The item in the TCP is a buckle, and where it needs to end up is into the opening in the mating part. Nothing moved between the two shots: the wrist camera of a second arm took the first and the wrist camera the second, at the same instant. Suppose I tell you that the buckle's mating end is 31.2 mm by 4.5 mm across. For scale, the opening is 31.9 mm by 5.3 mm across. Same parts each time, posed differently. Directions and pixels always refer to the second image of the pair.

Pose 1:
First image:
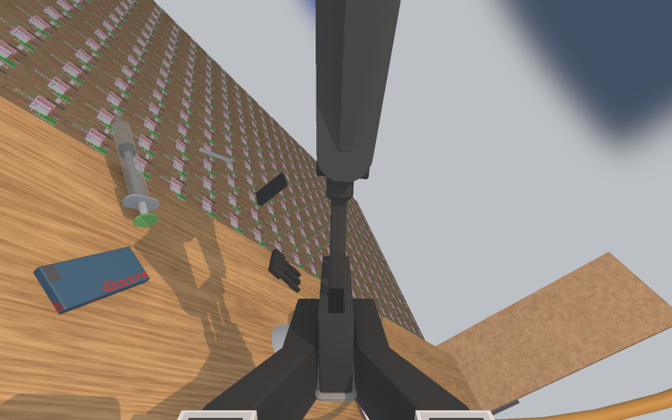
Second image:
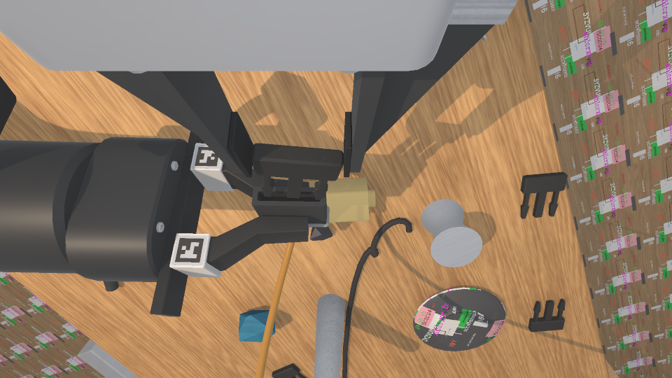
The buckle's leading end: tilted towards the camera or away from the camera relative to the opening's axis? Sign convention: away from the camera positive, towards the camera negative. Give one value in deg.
5

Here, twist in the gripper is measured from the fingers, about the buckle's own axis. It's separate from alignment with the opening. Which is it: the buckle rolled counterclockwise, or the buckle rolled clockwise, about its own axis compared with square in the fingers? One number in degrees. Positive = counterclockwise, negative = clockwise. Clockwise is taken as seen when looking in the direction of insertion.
0

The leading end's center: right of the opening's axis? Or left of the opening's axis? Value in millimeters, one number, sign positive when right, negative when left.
2.3

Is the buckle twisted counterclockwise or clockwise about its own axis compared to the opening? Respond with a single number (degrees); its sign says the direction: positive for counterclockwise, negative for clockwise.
1

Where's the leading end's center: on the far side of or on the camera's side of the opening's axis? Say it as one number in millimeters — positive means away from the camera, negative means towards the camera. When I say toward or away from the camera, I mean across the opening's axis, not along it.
-0.8
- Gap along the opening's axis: 2.9 mm

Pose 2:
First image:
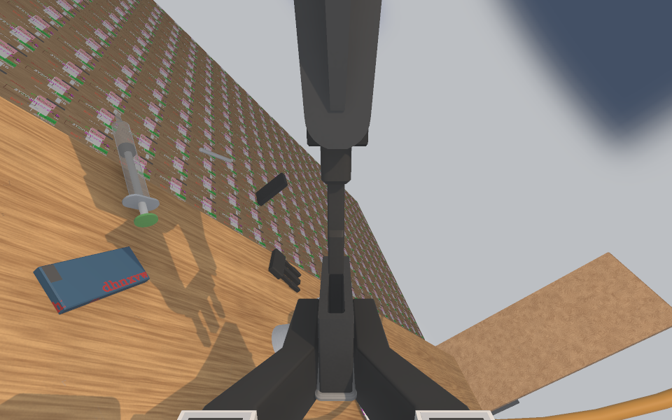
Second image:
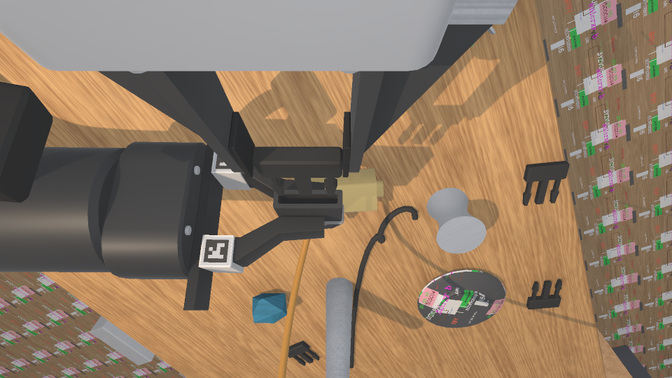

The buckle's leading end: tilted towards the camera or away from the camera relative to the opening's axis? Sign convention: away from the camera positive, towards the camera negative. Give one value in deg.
0

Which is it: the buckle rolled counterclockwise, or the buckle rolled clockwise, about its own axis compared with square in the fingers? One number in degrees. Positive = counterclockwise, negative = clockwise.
0

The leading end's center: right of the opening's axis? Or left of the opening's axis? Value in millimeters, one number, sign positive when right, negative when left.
0.0

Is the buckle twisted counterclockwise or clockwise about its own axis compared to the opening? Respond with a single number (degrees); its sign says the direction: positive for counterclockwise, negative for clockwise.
0

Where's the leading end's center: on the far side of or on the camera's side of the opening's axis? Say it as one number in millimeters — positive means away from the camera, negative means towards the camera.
0.0
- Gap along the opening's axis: 11.9 mm

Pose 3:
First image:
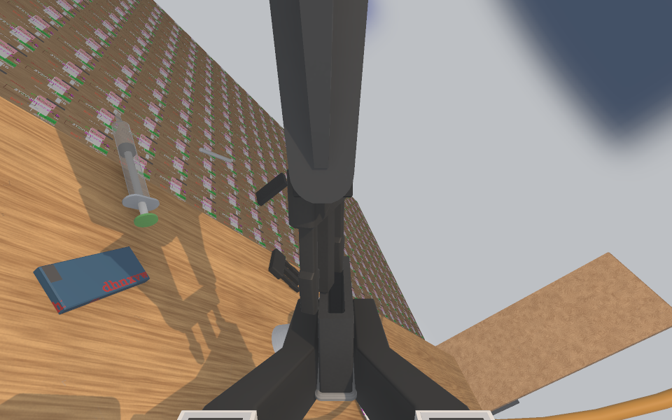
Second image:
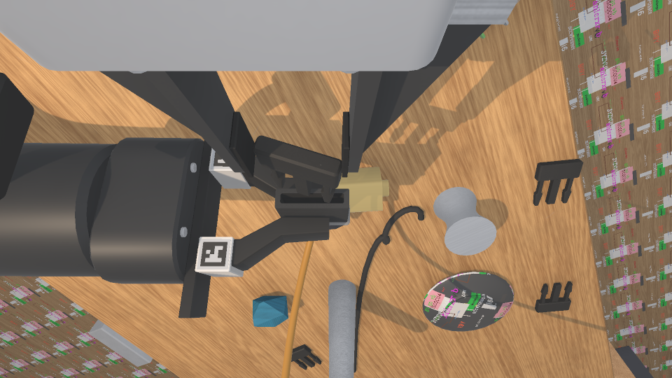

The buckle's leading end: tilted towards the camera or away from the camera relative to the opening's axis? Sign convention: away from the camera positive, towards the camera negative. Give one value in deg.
1

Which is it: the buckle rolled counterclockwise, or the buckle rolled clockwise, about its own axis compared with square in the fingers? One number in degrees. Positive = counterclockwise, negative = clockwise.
-18

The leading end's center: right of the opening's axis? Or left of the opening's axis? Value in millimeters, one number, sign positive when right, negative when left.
-2.9

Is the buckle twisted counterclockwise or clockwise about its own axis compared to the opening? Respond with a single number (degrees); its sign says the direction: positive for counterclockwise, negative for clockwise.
-18

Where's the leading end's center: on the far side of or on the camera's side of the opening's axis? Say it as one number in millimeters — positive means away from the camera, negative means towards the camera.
4.6
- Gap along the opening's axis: 0.5 mm

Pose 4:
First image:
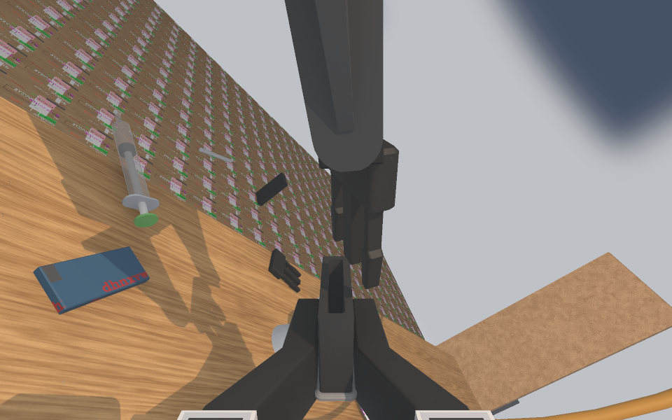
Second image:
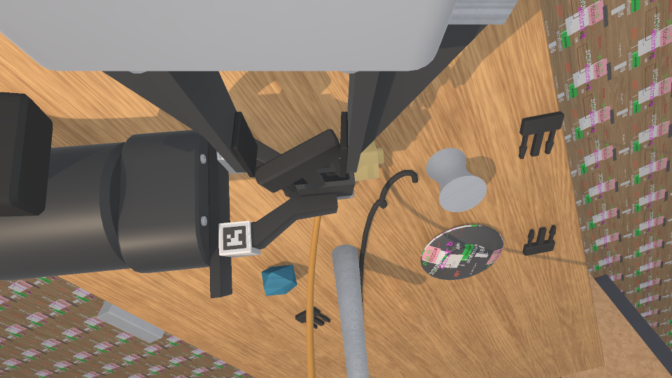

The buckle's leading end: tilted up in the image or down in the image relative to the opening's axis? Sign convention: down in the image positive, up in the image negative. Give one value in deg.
0

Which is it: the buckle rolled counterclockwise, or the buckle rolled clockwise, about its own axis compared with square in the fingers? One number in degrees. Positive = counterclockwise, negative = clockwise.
26

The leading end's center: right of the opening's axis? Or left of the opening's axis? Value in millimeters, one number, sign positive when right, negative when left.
-0.1

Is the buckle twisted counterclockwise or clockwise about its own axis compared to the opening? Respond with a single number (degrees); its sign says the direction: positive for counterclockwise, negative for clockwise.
21

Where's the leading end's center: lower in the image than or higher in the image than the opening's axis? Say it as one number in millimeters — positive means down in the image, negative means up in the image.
5.8
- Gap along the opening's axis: 9.4 mm

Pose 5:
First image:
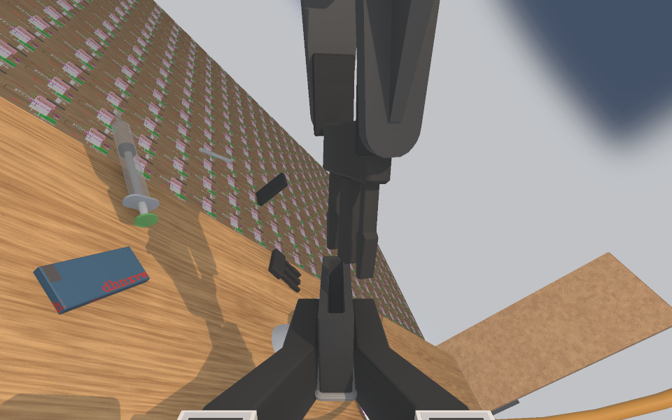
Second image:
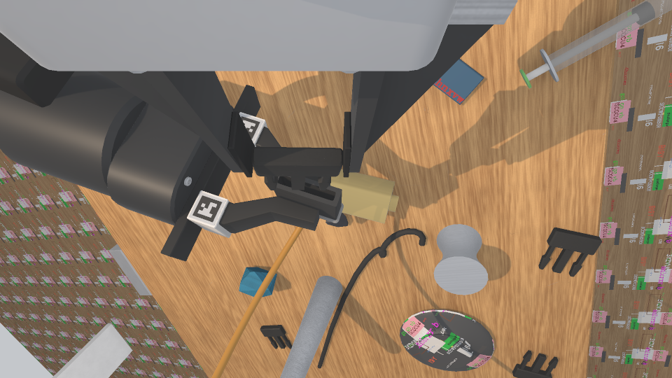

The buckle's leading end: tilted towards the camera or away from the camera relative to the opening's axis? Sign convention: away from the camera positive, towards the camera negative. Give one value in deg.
6

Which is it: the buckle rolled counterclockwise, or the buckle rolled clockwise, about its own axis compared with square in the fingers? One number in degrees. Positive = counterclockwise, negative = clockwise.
2

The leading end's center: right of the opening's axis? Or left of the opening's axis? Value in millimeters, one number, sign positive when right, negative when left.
-4.0

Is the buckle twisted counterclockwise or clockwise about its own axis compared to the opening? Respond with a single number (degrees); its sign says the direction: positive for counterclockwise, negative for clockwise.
21

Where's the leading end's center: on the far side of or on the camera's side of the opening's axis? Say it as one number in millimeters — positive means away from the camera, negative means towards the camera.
-1.7
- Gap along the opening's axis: 9.7 mm
